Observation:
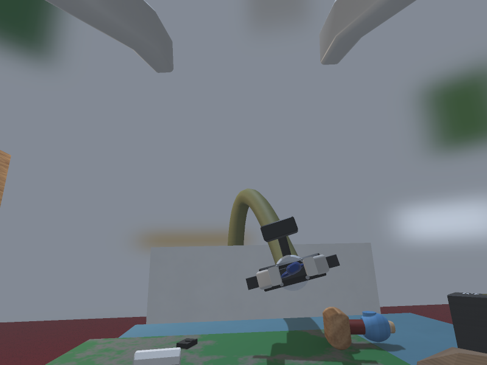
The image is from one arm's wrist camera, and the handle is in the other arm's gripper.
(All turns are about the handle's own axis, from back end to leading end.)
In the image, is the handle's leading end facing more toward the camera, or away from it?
Toward
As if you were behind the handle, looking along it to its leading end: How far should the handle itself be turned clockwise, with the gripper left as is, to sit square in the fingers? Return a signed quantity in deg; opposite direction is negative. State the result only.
-14
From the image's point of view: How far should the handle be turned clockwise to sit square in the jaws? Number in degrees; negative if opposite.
14
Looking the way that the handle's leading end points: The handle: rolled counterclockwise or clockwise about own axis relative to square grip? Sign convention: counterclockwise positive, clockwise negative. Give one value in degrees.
-14
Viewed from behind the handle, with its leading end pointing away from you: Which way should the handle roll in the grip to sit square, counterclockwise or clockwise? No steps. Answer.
Counterclockwise
